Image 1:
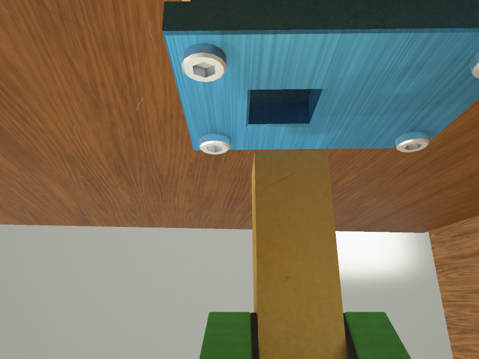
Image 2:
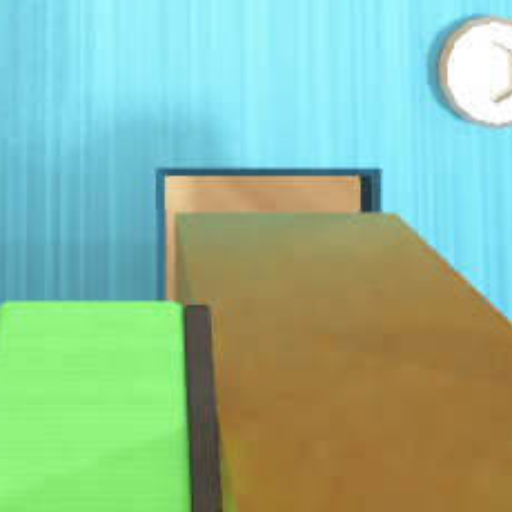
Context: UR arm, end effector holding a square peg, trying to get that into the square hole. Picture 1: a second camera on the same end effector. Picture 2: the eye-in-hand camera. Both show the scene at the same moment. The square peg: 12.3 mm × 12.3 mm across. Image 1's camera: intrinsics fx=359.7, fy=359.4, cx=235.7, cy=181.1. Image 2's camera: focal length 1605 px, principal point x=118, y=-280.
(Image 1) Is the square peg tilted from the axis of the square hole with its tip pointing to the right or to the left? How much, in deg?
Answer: right, 1°

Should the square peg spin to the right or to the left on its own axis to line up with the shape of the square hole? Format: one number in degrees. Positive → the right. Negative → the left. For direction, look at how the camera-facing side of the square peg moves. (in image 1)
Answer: 0
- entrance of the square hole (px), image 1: x=282, y=110
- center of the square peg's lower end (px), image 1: x=286, y=164
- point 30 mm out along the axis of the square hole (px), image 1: x=292, y=267
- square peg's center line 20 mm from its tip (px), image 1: x=292, y=276
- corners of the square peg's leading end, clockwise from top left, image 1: x=254, y=150, x=327, y=150, x=313, y=176, x=251, y=176
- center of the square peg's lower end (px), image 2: x=286, y=328
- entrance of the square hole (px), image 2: x=270, y=284
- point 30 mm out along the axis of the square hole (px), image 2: x=326, y=426
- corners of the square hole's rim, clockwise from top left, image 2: x=165, y=176, x=372, y=177, x=377, y=394, x=166, y=393
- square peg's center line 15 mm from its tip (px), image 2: x=320, y=404
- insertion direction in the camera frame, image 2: [0.01, 0.14, 0.99]
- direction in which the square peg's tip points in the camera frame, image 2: [0.00, 0.14, 0.99]
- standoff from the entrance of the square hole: 11.4 mm
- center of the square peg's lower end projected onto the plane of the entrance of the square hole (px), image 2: x=269, y=285
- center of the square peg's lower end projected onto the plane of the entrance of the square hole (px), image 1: x=282, y=110
